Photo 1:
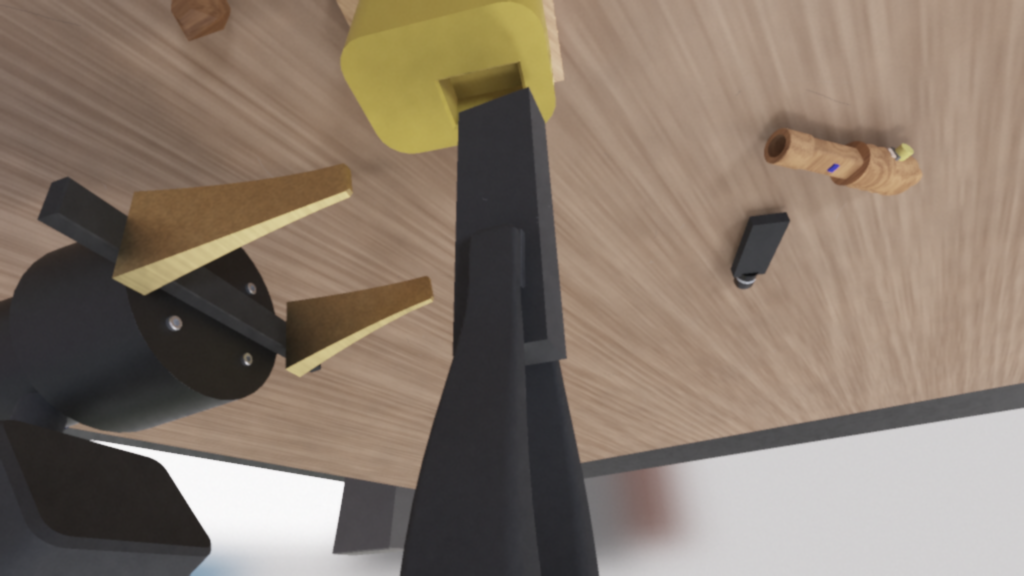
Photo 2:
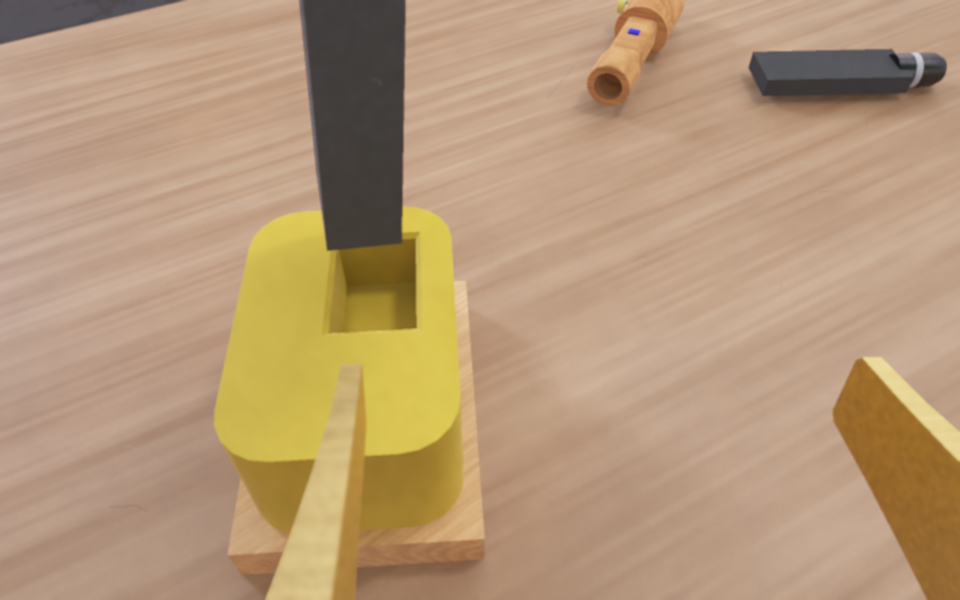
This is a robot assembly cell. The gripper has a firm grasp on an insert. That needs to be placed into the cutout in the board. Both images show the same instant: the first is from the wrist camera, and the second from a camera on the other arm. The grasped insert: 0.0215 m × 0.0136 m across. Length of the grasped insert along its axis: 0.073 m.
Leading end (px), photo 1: (502, 117)
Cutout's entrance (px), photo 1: (484, 97)
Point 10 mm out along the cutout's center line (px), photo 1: (484, 118)
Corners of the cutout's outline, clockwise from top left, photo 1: (437, 82), (517, 64), (528, 111), (455, 126)
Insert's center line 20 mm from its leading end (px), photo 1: (504, 170)
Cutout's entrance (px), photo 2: (374, 279)
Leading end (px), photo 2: (357, 207)
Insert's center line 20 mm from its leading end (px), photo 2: (353, 118)
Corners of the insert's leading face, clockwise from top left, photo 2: (316, 174), (384, 169), (402, 243), (326, 251)
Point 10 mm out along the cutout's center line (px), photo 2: (368, 243)
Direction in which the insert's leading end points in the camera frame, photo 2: [-0.08, 0.67, 0.74]
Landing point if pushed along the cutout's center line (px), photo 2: (366, 258)
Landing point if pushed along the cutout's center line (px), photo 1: (502, 88)
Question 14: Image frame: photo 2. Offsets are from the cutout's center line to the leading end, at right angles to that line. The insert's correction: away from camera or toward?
Toward the camera.
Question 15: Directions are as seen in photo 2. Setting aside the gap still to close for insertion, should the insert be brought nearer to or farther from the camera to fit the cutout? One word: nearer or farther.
nearer
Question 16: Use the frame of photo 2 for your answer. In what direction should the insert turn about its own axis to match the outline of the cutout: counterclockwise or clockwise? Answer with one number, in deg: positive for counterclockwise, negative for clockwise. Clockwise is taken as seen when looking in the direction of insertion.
-9.8
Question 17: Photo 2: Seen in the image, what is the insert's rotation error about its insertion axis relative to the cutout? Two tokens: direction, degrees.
anticlockwise 9.8
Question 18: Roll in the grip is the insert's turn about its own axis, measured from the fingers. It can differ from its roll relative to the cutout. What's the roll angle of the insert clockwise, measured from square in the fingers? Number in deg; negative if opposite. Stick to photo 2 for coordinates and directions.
0.1
